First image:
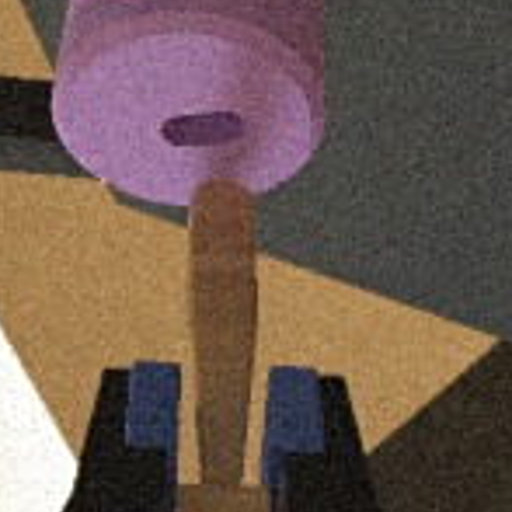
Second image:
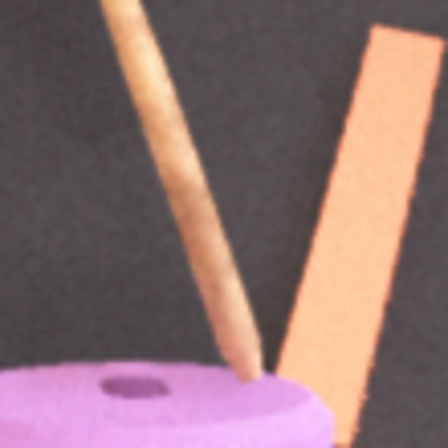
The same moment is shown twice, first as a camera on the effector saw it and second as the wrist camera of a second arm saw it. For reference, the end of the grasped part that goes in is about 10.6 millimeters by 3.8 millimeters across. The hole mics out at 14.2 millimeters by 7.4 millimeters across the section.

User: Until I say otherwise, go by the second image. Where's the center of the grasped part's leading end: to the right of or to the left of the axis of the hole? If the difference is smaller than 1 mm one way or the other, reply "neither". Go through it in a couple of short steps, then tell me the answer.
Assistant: Leading end at (251, 378), hole at (134, 387)
Gap along the axis ≈ 0.7 mm
Pushed straight in, it lands at (251, 384)
Its miss has a component of 116.7 px to the right
Scale that way ≈ 8.99 px/mm
Offset = 116.7 / 8.99 = 13.0 mm
=> right
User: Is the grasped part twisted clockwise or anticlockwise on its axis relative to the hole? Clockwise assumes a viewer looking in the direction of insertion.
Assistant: clockwise
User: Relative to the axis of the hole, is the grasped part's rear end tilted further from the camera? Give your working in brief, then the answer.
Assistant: If it were straight, the grasped part would be seen about 81° from end-on
It's seen about 83° from end-on
Its rear end leans 83 - 81 = 2° further from the camera, so its leading end points nearer to the camera
=> yes
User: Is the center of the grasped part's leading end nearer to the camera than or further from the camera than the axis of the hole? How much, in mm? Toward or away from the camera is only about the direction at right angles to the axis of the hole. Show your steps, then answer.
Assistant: The second image: leading end at (251, 378), hole at (134, 387)
The first image: leading end at (221, 185), hole at (203, 129)
Let g be the gap along the axis, d the offset away from the second image's camera, and s the offset to the right in the second image
s ≈ 13.0 mm
In the second image it looks 1.0 mm out along the axis: 0.99 g + 0.17 d - 0.01 s = 1.0
In the first image it looks 3.6 mm across the axis (right is positive): 0.99 d + 0.1 s = 3.6
Solving: g = 0.7 mm, d = 2.3 mm
=> 2.3 mm further
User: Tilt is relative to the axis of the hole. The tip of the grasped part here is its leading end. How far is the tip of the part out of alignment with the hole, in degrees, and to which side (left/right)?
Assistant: 19 degrees, right
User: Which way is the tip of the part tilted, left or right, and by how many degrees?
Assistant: Right, 19 degrees
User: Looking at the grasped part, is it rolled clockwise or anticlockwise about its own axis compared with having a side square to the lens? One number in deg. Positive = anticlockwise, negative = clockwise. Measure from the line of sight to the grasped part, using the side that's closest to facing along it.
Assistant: -6
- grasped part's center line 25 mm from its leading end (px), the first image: (221, 266)
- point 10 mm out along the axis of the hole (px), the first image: (201, 175)
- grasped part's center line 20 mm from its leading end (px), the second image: (193, 208)
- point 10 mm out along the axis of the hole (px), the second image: (134, 297)
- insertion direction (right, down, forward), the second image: [0.01, 0.98, 0.18]
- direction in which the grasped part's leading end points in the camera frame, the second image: [0.33, 0.94, 0.10]
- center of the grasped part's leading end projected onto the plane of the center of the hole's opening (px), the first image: (221, 181)
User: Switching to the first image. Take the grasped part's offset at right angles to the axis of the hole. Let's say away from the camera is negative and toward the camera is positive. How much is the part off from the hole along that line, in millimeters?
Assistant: -12.7 mm
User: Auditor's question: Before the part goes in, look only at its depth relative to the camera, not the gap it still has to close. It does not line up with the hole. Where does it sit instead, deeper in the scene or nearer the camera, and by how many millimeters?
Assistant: Deeper in the scene, 12.7 mm
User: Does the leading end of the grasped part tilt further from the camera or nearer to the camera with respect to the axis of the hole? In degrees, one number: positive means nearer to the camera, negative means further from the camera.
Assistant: -19
